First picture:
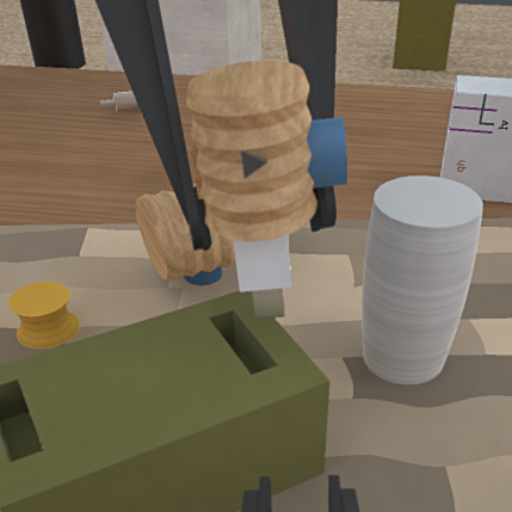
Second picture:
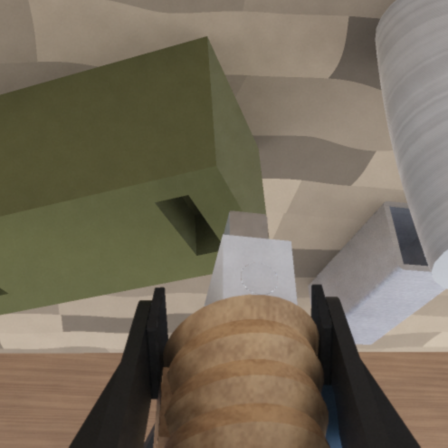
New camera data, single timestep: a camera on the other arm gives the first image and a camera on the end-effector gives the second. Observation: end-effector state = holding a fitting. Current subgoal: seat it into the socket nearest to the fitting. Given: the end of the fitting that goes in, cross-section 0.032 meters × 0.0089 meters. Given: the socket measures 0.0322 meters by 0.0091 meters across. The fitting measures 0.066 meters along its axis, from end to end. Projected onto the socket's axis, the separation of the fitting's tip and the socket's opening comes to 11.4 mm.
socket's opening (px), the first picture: [241, 340]
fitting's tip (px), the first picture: [270, 295]
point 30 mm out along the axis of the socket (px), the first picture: [237, 261]
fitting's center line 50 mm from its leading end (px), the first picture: [252, 137]
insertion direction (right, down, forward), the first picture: [0.01, 0.75, 0.66]
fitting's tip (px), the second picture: [236, 250]
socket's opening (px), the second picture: [192, 227]
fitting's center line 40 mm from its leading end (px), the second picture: [239, 406]
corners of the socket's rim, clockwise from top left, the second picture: [154, 202], [188, 194], [226, 249], [196, 255]
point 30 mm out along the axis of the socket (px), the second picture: [197, 334]
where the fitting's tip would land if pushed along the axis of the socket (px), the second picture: [232, 212]
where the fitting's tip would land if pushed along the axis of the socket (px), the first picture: [270, 323]
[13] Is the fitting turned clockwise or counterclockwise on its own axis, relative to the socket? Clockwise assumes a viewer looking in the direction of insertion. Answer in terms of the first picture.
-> clockwise
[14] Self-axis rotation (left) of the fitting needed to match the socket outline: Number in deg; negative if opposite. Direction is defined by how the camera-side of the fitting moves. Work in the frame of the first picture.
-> -27
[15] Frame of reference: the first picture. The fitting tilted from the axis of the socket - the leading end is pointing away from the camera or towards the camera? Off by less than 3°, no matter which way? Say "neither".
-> towards
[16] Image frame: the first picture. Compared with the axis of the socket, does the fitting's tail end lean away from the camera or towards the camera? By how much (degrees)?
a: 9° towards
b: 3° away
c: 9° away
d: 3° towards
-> c
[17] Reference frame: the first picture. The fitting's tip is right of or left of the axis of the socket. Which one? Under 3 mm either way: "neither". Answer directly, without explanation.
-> right
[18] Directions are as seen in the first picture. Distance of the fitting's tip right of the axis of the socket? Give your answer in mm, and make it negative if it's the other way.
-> 9.6
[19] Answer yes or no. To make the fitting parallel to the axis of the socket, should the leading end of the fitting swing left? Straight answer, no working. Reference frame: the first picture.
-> yes
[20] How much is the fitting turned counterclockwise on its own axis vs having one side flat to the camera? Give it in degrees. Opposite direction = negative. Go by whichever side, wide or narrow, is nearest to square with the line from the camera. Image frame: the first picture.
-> -3
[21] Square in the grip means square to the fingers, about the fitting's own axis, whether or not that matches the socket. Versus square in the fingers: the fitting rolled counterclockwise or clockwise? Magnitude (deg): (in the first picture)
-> clockwise, 11°
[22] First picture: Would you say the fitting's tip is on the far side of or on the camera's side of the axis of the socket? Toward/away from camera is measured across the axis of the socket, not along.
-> far side
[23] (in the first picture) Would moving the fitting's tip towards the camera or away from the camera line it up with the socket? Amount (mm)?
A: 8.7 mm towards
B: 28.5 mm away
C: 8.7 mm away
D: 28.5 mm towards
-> A
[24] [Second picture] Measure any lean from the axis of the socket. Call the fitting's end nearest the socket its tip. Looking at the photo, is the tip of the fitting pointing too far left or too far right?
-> It's pointing too far right.
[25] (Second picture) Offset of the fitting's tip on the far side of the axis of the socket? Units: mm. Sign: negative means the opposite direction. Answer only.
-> -7.0
